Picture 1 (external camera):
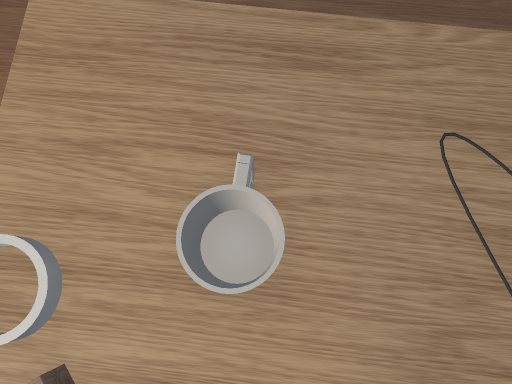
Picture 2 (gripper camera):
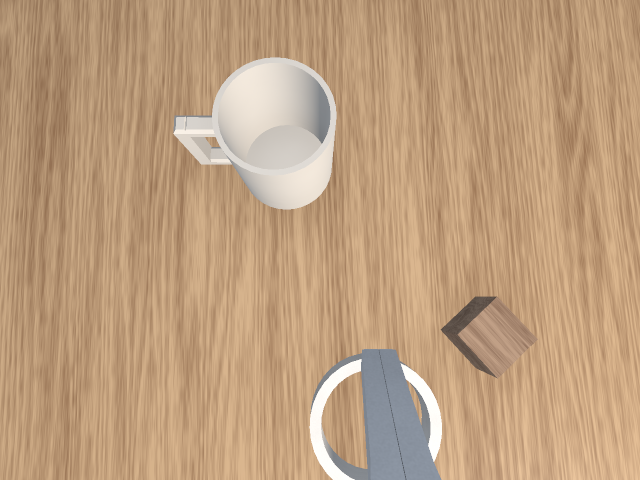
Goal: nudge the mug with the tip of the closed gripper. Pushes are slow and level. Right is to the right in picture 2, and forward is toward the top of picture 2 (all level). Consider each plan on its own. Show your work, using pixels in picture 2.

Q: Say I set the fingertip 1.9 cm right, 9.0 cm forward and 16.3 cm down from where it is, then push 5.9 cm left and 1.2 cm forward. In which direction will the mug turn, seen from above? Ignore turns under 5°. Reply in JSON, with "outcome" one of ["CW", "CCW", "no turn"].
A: Center of mass: (273, 147)
Path: (369, 207) to (295, 192)
Looking along the push, its line passes 2.1 cm left of the center of mass.
Pushing on the left turns it clockwise.
Answer: {"outcome": "CW"}

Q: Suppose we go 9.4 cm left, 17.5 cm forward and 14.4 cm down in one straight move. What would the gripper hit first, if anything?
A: Path of the gripper's tip: (377, 356) to (225, 94)
Height above the table: 16.9 cm to 2.5 cm
After 12.9 cm, a finger hits the mug at (278, 174).
Answer: The mug
